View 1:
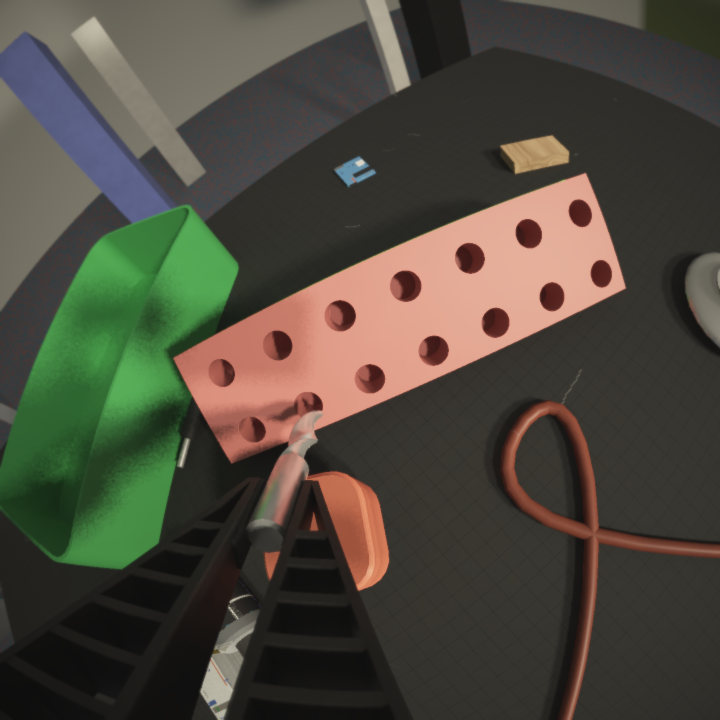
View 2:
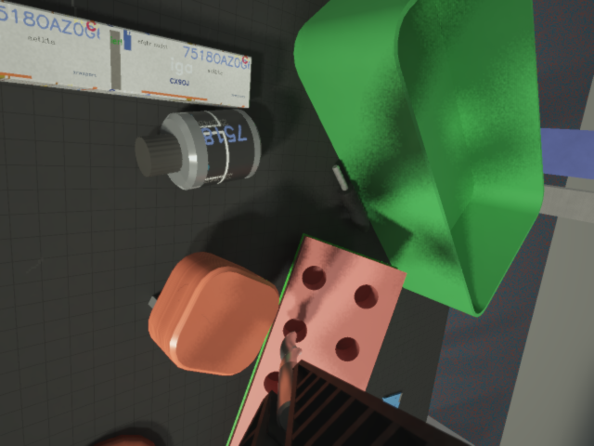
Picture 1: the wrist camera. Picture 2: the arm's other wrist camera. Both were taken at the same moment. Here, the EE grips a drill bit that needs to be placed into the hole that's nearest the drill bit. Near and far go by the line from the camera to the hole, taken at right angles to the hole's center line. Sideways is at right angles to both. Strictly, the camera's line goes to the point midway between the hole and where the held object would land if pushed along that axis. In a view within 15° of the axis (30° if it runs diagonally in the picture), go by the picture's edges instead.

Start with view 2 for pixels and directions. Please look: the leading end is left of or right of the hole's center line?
Left
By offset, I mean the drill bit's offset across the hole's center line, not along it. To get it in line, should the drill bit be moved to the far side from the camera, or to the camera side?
To the camera side, 1.8 mm.
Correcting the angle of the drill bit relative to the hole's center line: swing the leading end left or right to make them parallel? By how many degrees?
0°
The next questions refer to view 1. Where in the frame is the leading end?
(311, 416)
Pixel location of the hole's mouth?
(308, 405)
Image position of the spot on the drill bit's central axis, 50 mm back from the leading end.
(288, 477)
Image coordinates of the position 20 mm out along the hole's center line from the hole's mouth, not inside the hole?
(300, 422)
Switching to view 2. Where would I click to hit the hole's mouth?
(295, 330)
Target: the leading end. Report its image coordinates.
(290, 340)
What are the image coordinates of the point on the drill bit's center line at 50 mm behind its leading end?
(292, 380)
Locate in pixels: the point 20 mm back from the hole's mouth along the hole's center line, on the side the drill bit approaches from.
(296, 341)
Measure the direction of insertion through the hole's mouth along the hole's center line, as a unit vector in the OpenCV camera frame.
[-0.03, 0.01, 1.00]
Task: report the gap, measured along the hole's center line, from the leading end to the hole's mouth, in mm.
11.7 mm
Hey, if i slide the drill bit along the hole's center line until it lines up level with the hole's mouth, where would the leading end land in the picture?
(290, 334)
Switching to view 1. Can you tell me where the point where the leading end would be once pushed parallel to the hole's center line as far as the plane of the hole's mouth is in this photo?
(315, 406)
